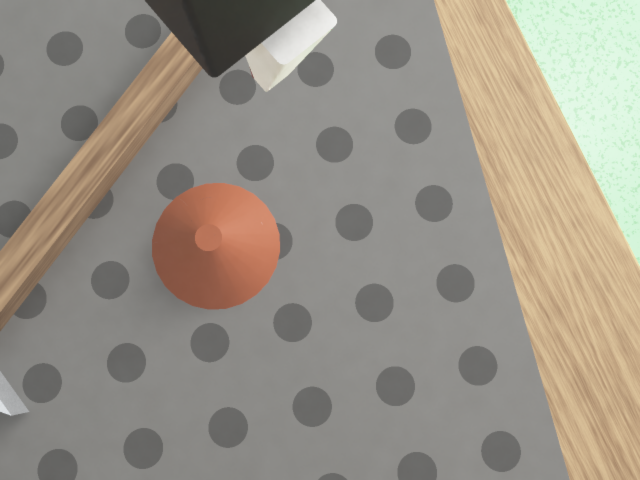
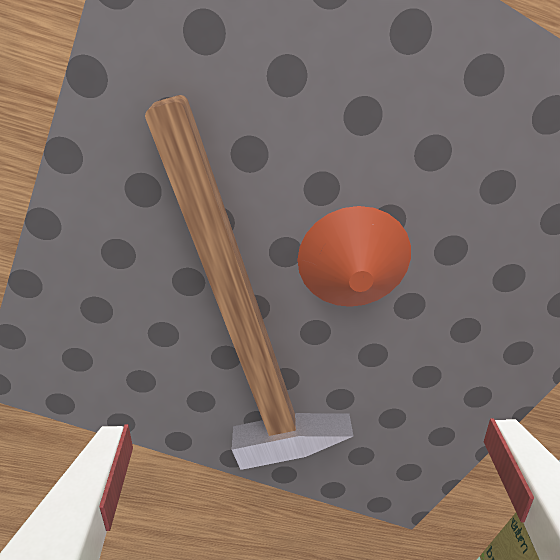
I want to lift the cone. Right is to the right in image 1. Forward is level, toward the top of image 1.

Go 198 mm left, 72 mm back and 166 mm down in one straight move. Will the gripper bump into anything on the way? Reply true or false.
true
